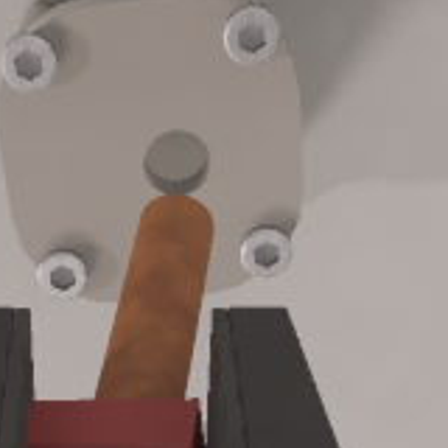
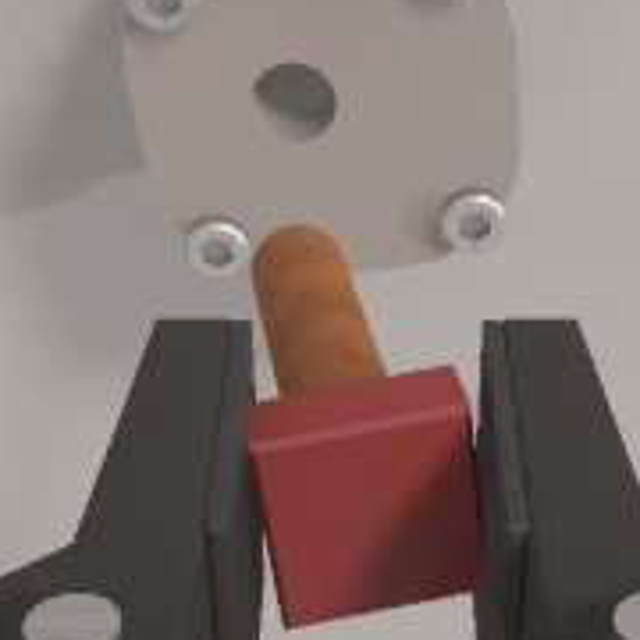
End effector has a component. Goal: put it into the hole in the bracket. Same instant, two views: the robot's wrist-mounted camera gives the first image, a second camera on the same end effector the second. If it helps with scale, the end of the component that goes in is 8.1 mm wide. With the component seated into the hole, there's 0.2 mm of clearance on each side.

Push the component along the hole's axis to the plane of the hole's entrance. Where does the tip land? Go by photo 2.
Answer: (306, 119)

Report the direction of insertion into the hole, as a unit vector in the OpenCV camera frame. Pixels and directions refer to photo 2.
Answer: [-0.01, -0.67, 0.74]

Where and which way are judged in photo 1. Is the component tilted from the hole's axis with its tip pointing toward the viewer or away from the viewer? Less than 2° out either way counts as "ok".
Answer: toward

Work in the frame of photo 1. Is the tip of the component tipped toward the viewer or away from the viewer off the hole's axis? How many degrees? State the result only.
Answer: 10° toward

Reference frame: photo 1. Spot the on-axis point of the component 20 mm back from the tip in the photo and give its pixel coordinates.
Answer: (153, 338)

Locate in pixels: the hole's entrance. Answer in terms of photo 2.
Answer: (293, 103)

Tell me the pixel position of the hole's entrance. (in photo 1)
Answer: (177, 163)

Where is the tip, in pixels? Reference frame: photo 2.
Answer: (297, 269)

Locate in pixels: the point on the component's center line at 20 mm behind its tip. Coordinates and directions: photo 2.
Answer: (327, 365)

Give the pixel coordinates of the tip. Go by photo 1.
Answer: (176, 226)

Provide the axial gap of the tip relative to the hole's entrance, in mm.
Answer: 27.0

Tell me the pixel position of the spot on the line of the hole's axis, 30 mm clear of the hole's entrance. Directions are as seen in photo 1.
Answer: (188, 252)

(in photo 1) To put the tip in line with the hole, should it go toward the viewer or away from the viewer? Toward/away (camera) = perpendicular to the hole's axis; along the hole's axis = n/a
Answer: away

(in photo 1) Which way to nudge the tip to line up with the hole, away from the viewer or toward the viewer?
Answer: away

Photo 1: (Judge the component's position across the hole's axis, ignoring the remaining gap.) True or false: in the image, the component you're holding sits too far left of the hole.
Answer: True

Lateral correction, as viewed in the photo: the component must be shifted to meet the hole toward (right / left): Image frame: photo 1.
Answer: Right

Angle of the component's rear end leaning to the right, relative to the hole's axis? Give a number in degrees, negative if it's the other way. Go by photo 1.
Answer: -10

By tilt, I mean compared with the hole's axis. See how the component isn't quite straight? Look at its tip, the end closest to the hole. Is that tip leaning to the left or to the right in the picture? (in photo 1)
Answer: Right

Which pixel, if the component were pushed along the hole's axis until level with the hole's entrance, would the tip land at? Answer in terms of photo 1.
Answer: (168, 150)

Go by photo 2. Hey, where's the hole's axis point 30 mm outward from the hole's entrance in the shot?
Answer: (282, 271)

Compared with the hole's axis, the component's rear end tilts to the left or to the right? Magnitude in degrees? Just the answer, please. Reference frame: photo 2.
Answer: 7° right
